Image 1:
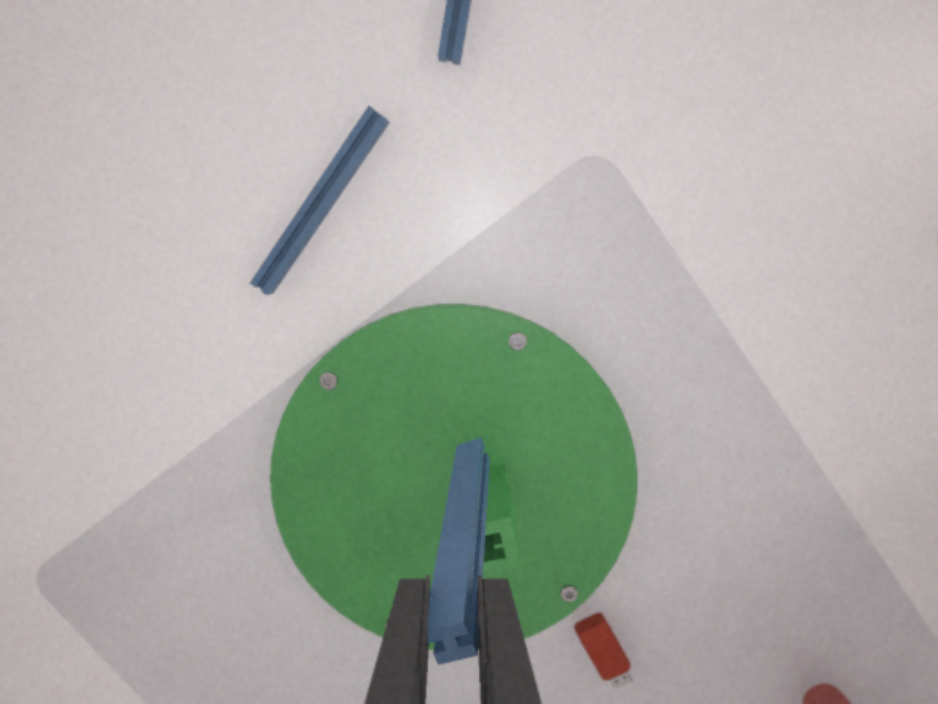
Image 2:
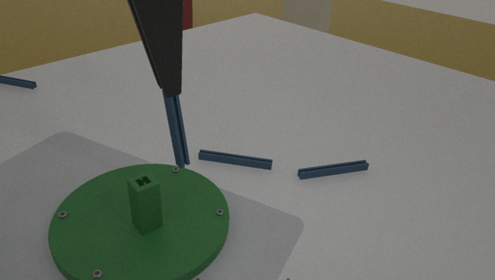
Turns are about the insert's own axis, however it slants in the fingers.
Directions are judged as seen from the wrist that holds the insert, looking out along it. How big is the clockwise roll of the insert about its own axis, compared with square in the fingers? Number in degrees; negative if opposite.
-20.4
